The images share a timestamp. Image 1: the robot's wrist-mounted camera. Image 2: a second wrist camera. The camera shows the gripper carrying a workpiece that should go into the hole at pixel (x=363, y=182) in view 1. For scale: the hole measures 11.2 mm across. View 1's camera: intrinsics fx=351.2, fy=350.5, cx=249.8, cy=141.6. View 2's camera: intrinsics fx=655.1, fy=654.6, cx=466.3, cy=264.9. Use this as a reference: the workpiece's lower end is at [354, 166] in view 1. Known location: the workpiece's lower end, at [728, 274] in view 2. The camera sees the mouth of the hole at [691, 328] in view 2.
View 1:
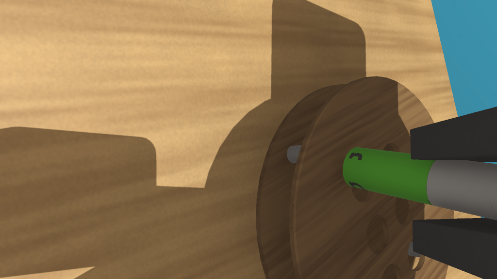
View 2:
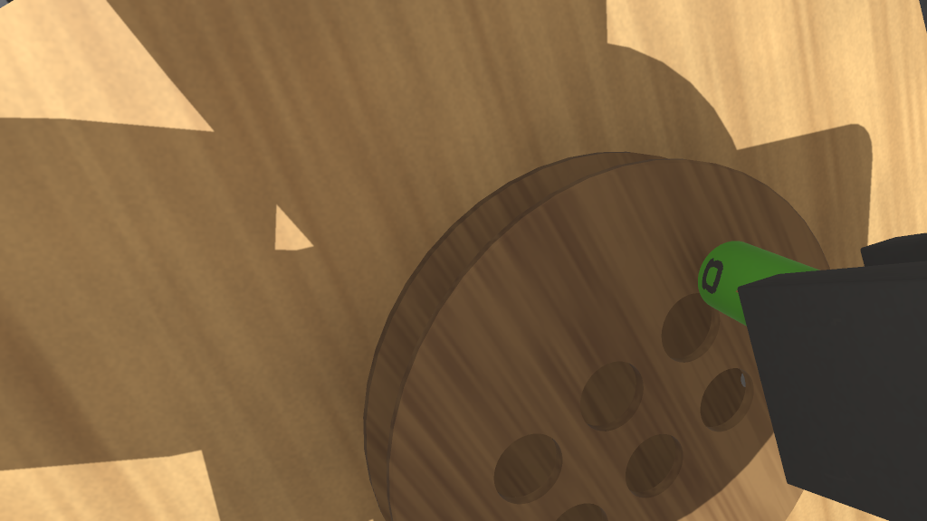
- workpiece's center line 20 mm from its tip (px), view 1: [431, 180]
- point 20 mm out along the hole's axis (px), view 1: [435, 185]
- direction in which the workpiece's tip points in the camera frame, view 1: [-0.59, -0.09, 0.80]
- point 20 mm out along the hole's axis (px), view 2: [800, 378]
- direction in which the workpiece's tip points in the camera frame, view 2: [-0.24, -0.27, 0.93]
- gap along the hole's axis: 3.3 mm
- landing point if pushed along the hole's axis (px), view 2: [712, 269]
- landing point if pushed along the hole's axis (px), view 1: [344, 166]
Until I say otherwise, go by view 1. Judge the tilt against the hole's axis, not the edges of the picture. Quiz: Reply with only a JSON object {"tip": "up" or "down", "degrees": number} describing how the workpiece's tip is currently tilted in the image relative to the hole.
{"tip": "up", "degrees": 9}
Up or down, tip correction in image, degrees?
Down 9°
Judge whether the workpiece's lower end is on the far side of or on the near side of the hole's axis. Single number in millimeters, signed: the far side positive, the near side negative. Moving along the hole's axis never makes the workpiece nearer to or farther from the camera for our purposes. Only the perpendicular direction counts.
-8.5
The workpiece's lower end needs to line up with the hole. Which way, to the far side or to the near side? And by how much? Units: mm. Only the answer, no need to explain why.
8.5 mm to the far side
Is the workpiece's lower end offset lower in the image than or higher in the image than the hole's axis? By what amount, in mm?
4.3 mm higher
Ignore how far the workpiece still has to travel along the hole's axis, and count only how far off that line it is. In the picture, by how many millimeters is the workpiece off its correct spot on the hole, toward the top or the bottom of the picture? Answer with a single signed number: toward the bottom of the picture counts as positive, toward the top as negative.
-4.3 mm
